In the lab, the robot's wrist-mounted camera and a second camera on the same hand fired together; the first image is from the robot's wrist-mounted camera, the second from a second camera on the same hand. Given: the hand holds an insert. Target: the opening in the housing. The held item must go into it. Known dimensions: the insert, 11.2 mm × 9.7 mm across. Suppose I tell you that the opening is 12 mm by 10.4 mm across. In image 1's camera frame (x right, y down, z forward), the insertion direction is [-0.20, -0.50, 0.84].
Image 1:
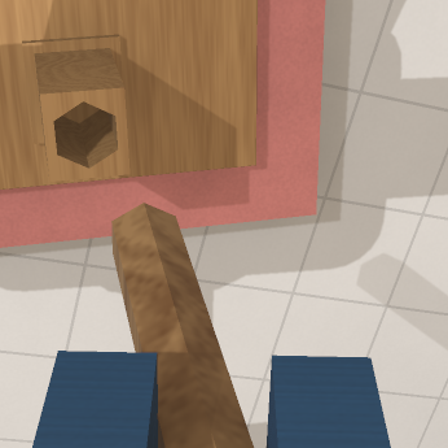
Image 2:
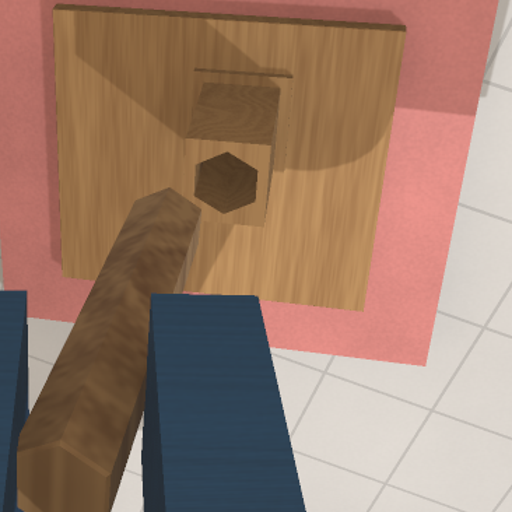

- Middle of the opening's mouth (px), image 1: (86, 135)
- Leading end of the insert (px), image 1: (143, 233)
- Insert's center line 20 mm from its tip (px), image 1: (166, 312)
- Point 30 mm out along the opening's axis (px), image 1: (104, 211)
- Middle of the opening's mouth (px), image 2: (225, 183)
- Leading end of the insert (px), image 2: (167, 221)
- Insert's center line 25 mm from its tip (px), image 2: (133, 304)
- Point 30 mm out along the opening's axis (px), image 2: (202, 283)
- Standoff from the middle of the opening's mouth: 25 mm
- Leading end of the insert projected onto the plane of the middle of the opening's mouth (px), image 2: (191, 144)
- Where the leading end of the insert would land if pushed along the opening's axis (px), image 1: (124, 169)
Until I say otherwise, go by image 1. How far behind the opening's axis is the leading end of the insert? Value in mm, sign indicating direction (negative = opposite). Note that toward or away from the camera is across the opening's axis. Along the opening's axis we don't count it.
8
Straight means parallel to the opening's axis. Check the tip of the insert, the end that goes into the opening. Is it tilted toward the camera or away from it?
Toward the camera
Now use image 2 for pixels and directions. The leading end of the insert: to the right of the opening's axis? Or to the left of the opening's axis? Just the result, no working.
Left
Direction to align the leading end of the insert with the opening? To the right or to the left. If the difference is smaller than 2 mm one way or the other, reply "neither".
Right
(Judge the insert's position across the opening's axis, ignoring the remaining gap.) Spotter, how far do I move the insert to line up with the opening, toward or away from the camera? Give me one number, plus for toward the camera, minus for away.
-5 mm
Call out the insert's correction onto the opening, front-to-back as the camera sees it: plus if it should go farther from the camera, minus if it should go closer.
+5 mm
